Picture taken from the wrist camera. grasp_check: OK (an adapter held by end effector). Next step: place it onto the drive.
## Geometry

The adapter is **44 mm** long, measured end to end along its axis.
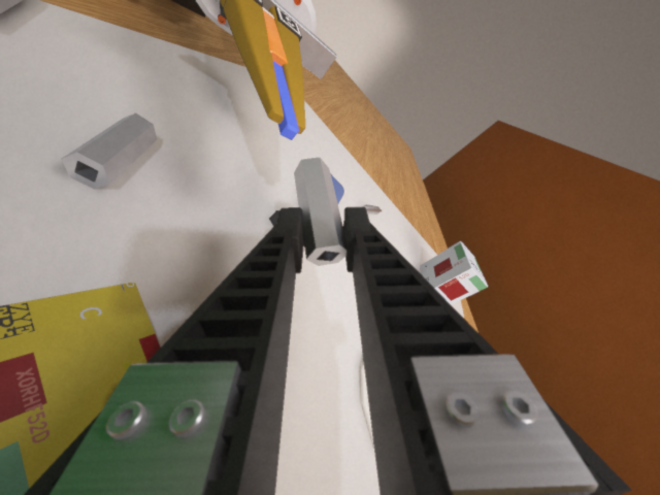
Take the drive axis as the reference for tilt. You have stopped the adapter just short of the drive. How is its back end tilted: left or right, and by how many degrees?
Left, 3°

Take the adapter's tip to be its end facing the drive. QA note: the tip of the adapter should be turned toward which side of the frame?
Left

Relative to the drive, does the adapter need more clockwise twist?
Yes.

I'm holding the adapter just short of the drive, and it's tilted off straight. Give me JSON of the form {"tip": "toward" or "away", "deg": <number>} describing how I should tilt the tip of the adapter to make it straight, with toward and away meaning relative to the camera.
{"tip": "toward", "deg": 3}

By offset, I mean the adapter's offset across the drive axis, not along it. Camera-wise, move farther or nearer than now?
Nearer

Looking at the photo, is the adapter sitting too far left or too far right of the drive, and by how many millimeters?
Too far right, 5.1 mm
